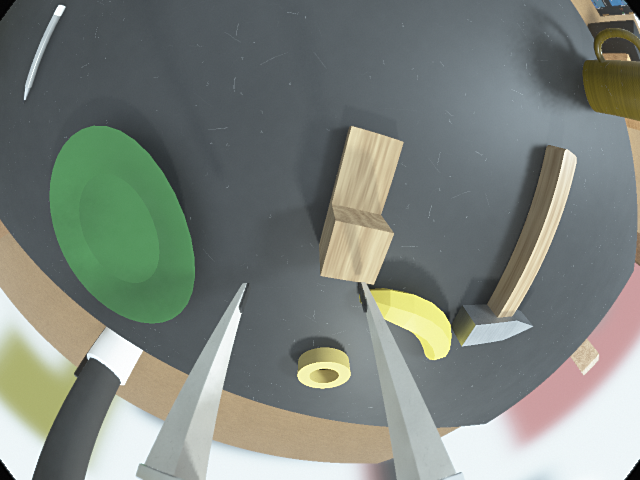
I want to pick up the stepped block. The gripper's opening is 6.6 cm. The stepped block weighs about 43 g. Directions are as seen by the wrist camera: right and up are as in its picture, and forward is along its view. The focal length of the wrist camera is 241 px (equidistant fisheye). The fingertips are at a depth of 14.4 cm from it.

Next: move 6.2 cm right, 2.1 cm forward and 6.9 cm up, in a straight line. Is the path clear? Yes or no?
No

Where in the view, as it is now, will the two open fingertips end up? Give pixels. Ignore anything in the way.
[347, 182] and [432, 185]

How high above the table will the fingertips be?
-0.3 cm
